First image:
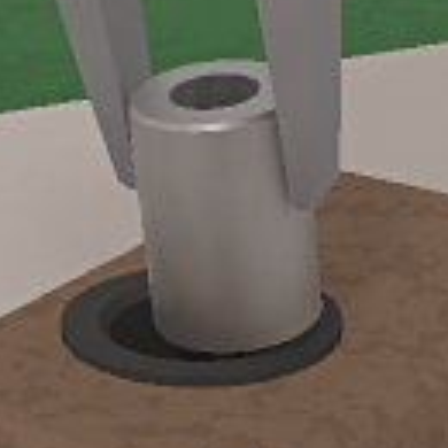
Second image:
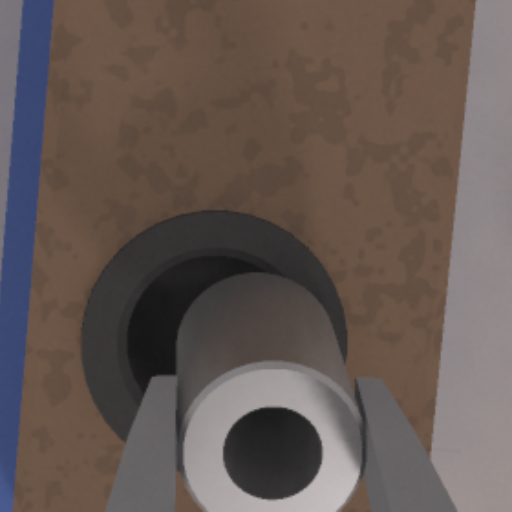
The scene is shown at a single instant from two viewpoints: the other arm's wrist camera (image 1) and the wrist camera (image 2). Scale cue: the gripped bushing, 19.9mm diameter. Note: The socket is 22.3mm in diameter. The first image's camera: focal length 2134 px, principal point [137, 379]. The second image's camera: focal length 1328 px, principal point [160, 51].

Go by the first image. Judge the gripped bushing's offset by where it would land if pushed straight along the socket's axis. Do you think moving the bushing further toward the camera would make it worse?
Yes
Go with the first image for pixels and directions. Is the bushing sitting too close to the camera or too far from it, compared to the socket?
Too close
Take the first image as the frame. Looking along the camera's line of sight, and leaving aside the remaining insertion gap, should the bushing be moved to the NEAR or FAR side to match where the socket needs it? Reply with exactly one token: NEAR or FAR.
FAR
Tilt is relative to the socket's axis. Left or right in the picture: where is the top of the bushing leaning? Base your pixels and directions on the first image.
Left
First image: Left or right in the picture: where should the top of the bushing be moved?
Right
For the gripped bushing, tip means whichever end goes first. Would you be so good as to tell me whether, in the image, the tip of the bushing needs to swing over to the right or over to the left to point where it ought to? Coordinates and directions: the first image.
It needs to swing 6° over to the left.
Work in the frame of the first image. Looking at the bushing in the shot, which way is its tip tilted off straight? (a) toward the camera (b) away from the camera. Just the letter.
b
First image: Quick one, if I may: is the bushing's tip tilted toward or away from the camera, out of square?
Away
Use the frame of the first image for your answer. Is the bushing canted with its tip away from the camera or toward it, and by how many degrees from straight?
Tip away from the camera, 4°
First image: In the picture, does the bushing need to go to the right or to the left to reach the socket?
It needs to go to the left.
